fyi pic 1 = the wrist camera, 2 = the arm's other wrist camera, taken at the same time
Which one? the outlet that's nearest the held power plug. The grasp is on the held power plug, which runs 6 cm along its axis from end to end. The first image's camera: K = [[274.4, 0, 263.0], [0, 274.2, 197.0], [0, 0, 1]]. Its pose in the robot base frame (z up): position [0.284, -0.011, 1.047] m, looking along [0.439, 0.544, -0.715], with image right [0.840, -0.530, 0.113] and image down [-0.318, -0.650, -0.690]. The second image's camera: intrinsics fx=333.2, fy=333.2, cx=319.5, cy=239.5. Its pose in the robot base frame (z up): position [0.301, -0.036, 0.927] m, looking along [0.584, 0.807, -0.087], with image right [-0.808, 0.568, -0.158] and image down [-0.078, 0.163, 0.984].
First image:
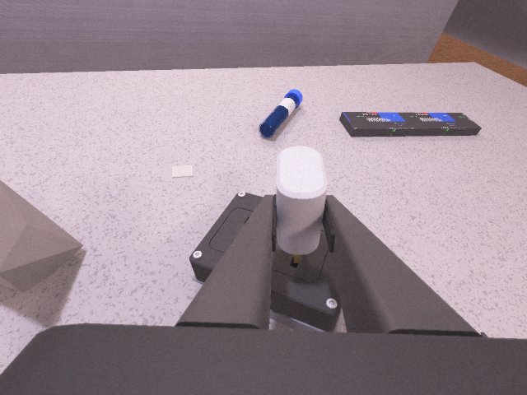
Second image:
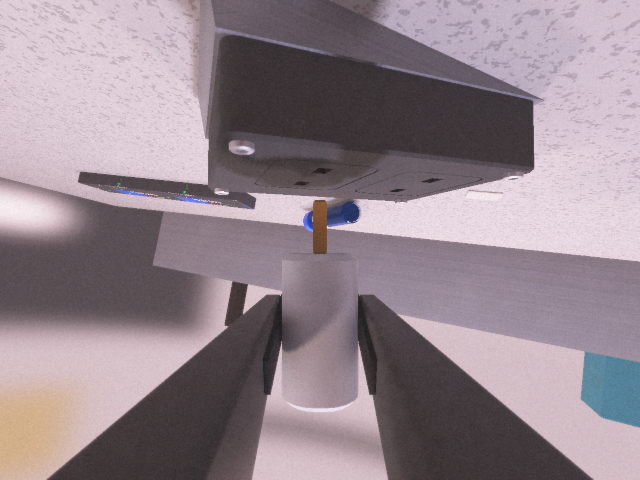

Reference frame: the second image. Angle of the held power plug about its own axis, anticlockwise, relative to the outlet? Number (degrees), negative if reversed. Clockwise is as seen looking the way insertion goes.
20.6

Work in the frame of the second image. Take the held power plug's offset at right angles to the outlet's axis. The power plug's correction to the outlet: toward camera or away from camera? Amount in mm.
Away from camera, 4.5 mm.

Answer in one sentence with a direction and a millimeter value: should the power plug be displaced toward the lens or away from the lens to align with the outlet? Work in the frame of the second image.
It should be displaced 4.5 mm away from the lens.

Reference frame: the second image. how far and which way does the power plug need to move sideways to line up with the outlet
3.1 mm left
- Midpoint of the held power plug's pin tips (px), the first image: [296, 244]
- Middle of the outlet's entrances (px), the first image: [300, 249]
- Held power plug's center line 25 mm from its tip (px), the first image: [297, 217]
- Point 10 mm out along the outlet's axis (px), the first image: [300, 239]
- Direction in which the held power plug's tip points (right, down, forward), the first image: [0.04, 0.74, 0.67]
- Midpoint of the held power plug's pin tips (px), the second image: [320, 206]
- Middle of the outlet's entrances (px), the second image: [310, 177]
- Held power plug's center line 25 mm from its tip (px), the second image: [320, 280]
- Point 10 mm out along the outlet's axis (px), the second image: [310, 206]
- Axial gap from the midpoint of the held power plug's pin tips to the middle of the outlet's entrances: 10.6 mm
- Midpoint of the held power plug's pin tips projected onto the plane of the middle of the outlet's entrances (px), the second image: [320, 175]
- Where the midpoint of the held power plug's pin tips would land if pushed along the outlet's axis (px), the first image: [295, 254]
